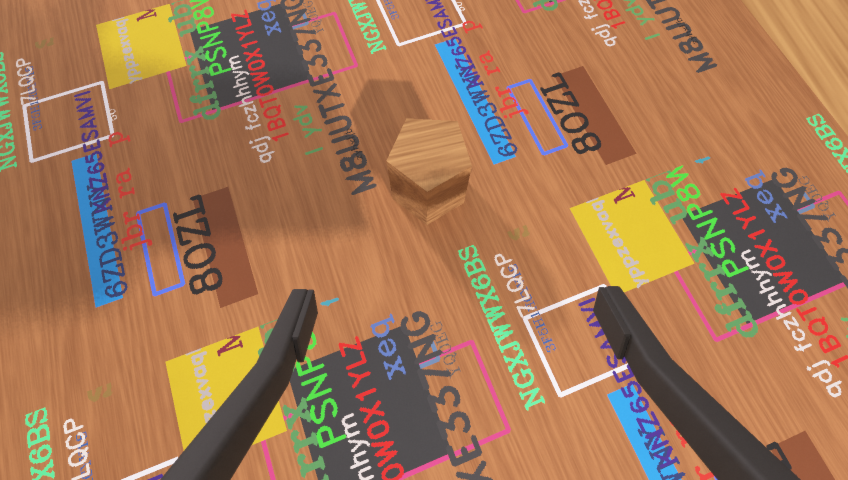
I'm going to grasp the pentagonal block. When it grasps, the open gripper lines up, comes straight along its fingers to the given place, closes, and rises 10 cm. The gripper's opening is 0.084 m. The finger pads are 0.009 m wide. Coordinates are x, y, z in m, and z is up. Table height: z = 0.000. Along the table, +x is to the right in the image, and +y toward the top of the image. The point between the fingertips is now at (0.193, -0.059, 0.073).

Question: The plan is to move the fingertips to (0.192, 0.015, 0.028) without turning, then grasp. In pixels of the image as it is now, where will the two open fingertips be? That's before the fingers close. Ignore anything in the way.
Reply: (348, 154) and (535, 153)

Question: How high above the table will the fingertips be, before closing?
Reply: 0.028 m

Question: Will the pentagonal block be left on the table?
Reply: No.

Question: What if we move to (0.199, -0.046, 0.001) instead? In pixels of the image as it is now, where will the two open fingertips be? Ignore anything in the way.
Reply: (366, 301) and (548, 300)

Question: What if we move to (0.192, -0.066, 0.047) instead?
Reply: (327, 333) and (566, 331)

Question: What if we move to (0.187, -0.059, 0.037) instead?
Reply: (322, 318) and (545, 316)

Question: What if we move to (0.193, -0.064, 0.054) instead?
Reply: (328, 323) and (576, 321)
